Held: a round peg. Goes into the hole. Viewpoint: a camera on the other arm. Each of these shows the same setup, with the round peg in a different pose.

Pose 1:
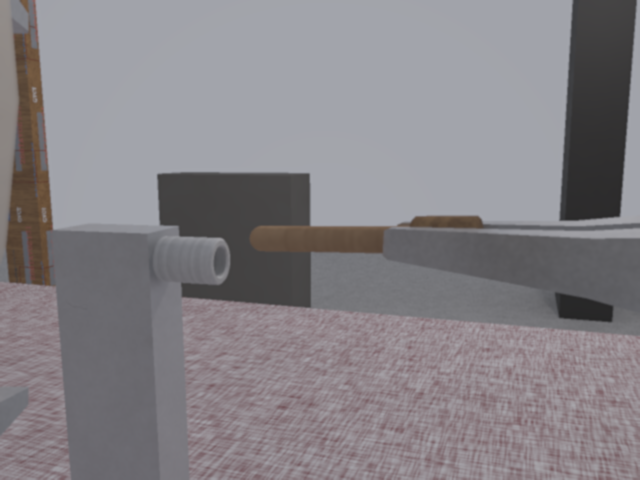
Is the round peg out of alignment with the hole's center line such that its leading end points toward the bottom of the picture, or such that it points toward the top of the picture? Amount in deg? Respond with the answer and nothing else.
1° down
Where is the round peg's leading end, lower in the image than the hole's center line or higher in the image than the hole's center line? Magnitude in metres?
0.005 m higher
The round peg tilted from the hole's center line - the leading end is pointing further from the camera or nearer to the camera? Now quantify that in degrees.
7° further
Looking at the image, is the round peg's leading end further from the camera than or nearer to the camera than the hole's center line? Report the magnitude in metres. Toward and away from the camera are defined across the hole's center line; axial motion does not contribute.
0.001 m nearer
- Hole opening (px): (221, 261)
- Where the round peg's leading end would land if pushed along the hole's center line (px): (219, 237)

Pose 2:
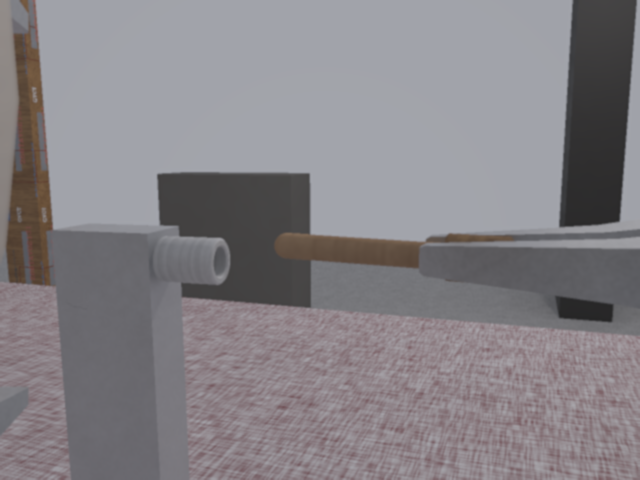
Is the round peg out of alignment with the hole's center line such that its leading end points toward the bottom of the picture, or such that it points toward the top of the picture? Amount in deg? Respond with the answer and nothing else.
2° up
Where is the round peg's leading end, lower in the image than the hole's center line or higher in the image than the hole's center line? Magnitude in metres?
0.004 m higher
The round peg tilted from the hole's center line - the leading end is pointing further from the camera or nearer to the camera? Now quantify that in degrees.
1° further
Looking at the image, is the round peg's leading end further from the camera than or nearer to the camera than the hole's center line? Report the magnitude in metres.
0.001 m nearer
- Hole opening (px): (221, 261)
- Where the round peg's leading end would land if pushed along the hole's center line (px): (218, 242)

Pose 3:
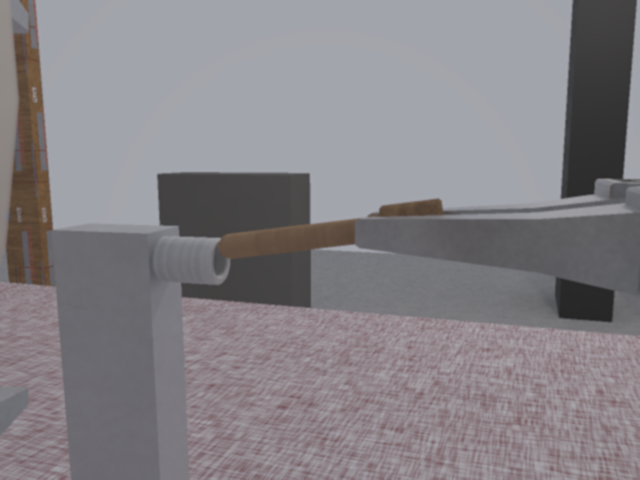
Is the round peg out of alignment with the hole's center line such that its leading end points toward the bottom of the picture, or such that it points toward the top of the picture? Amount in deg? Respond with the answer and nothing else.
9° down
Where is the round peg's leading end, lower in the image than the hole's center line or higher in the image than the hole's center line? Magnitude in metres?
0.003 m higher
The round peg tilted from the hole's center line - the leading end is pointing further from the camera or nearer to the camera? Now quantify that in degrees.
4° nearer
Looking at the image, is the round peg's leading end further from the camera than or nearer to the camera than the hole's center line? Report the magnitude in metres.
0.002 m nearer
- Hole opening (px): (221, 261)
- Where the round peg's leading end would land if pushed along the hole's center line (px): (217, 247)
